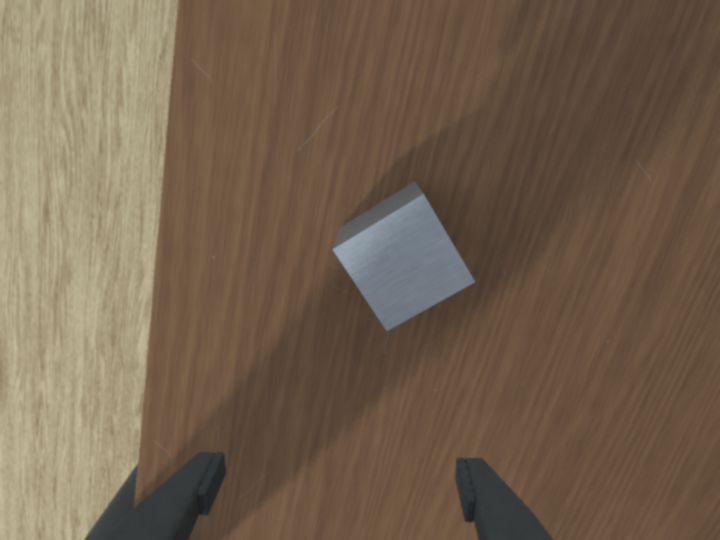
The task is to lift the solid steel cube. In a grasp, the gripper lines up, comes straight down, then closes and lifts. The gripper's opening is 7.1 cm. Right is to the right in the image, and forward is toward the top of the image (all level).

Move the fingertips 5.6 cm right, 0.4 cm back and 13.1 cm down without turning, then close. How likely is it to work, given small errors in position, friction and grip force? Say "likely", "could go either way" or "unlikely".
unlikely

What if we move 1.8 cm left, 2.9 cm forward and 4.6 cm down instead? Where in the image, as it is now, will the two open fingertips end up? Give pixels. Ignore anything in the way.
(209, 318) and (393, 320)

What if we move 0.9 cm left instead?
(198, 461) and (426, 466)

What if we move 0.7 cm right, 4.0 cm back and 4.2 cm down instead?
(280, 473) and (449, 477)

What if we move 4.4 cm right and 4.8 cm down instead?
(368, 382) and (544, 385)

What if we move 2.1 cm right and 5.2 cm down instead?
(314, 377) and (486, 380)

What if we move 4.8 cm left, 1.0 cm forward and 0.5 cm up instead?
(57, 442) and (294, 447)

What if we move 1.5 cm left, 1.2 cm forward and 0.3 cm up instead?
(170, 432) and (408, 437)

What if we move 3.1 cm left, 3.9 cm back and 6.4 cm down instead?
(209, 436) and (361, 439)
